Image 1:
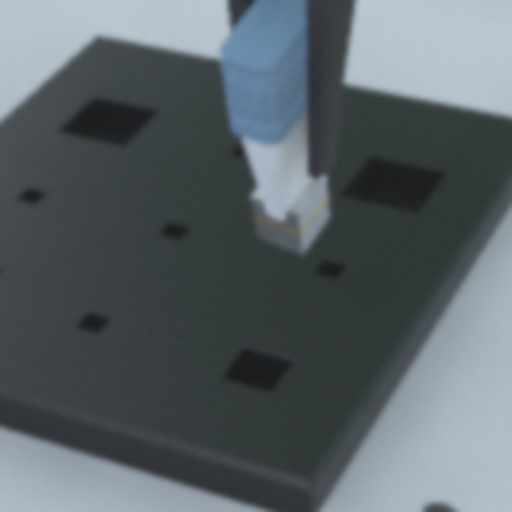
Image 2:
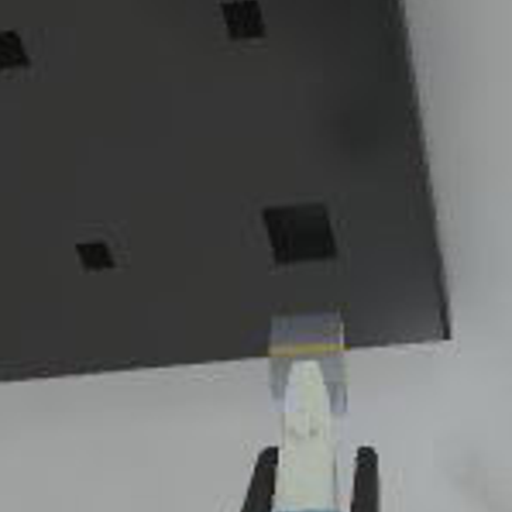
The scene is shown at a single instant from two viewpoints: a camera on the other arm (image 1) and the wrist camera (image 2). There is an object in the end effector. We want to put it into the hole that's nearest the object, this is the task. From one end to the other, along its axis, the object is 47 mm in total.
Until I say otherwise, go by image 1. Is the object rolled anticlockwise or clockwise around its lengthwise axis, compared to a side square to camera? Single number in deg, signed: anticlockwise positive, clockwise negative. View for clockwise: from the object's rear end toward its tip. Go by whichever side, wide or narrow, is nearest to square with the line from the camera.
-35
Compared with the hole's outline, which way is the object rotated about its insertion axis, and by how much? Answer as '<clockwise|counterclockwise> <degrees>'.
clockwise 7
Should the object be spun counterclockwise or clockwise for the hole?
Counterclockwise
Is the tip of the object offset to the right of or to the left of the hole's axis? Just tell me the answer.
Right
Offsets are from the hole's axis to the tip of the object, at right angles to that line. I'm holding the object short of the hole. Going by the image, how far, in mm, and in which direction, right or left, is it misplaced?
6.3 mm, right
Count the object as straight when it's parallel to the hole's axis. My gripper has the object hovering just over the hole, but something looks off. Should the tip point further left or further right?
Further left.
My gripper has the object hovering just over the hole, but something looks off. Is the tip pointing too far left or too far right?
Too far right.
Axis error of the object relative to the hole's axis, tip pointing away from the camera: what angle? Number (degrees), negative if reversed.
17
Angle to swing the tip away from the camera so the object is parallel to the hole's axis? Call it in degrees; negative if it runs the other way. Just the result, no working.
-17
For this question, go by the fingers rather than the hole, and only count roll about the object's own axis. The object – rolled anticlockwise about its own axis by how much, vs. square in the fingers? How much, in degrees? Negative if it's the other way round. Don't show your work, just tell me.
-1
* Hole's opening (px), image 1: [257, 368]
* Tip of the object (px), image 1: [293, 228]
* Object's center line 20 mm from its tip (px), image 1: [284, 149]
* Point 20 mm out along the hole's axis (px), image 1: [256, 279]
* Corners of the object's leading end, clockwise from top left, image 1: [284, 202], [327, 219], [302, 255], [259, 237]
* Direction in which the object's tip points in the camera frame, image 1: [0.15, 0.54, 0.83]
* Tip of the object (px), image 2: [309, 332]
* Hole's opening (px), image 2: [299, 234]
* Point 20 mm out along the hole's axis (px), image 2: [282, 305]
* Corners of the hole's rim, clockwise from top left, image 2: [261, 210], [324, 203], [337, 257], [276, 264]
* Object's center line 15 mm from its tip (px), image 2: [309, 427]
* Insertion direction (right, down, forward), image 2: [0.01, -0.65, 0.76]
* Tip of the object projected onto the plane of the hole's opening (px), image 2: [331, 217]
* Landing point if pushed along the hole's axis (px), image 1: [291, 368]
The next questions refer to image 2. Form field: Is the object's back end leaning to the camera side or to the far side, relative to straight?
The back end leans 15° to the far side.
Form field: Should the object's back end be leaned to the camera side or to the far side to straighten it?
The back end should be leaned 15° to the camera side.
